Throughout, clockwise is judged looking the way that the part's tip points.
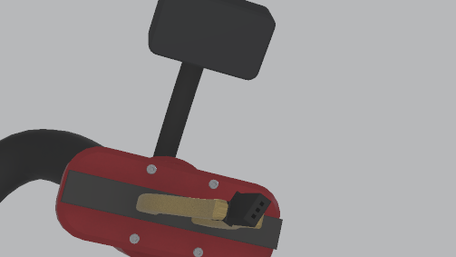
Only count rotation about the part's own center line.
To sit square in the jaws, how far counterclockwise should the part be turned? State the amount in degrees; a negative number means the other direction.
-22

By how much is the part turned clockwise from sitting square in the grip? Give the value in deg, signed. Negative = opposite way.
-22
